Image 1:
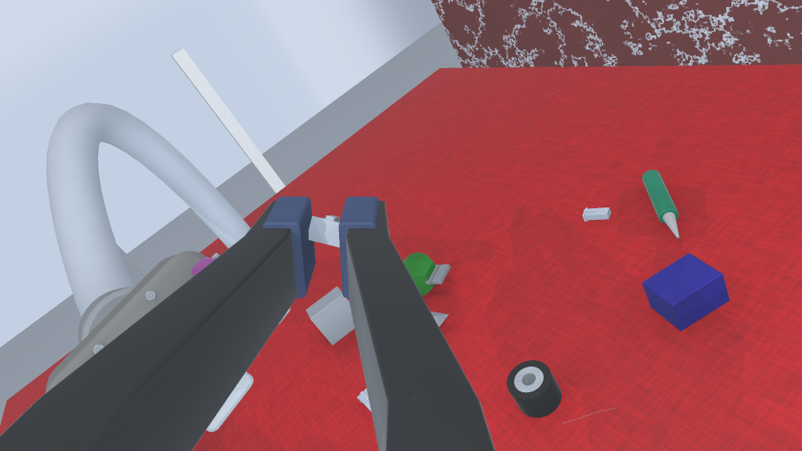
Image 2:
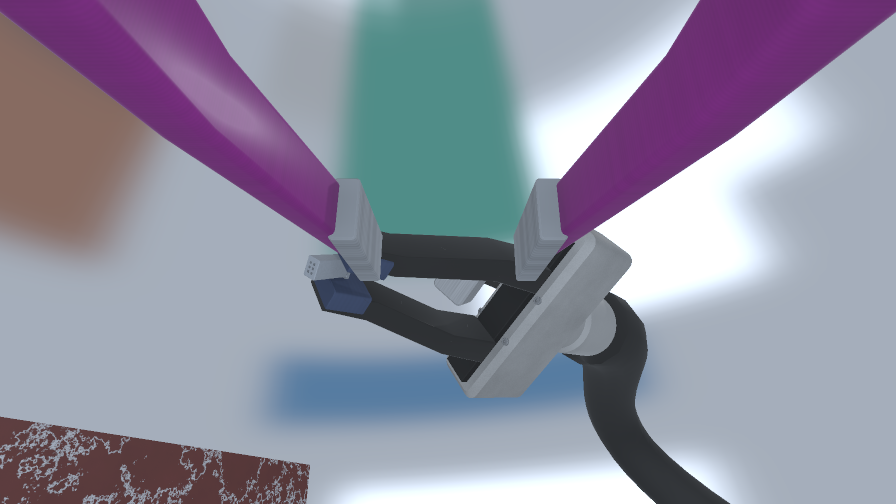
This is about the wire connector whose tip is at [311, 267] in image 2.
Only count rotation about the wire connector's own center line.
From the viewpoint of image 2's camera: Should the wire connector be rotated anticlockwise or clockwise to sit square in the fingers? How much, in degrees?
Clockwise, 14 deg
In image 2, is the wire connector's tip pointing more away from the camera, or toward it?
Toward
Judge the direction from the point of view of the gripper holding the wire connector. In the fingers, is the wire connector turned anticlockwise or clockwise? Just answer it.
Clockwise
